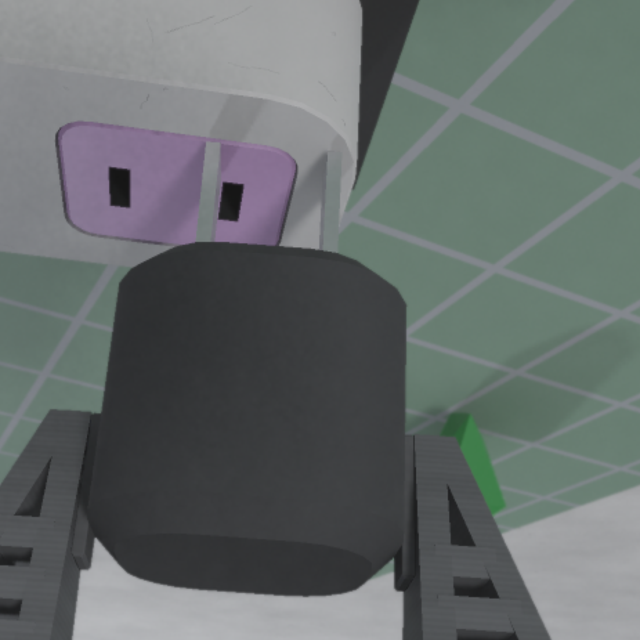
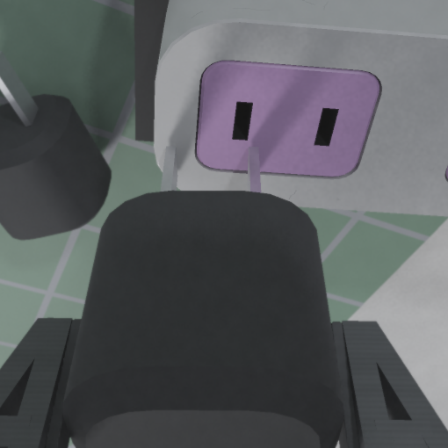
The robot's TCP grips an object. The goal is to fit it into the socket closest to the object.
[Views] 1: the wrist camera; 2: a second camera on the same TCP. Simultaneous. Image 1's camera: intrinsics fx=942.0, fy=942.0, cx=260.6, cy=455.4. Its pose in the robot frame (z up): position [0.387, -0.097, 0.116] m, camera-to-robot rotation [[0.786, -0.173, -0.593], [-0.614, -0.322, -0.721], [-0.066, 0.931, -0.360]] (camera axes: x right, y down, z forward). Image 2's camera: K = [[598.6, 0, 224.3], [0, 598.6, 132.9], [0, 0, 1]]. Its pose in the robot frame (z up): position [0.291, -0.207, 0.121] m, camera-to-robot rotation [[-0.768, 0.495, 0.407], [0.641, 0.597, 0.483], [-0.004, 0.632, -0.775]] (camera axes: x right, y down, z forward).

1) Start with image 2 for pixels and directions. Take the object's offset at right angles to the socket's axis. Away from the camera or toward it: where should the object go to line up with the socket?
Toward it
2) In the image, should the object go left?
No
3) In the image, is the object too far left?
Yes
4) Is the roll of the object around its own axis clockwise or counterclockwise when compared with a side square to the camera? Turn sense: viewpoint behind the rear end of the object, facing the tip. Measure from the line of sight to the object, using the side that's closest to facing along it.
Counterclockwise
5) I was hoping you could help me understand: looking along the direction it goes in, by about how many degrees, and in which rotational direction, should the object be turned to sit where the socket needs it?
5° clockwise
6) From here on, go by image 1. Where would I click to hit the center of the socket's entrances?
(175, 195)
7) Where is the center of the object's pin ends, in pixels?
(273, 163)
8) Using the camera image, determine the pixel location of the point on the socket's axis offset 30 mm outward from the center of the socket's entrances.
(146, 437)
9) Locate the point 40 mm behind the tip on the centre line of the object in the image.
(246, 519)
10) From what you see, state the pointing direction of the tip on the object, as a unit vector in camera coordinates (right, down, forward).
[0.07, -0.93, 0.36]
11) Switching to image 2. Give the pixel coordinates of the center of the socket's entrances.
(284, 124)
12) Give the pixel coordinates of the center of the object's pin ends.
(212, 160)
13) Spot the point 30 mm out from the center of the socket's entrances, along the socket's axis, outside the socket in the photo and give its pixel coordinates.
(304, 291)
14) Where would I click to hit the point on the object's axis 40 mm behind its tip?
(204, 412)
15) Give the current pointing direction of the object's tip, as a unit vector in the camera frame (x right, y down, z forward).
[0.00, -0.63, 0.78]
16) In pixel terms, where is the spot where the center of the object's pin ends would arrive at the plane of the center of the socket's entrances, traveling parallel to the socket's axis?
(212, 159)
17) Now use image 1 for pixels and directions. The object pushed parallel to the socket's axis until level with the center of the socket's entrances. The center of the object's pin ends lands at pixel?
(273, 162)
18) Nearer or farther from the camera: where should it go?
farther
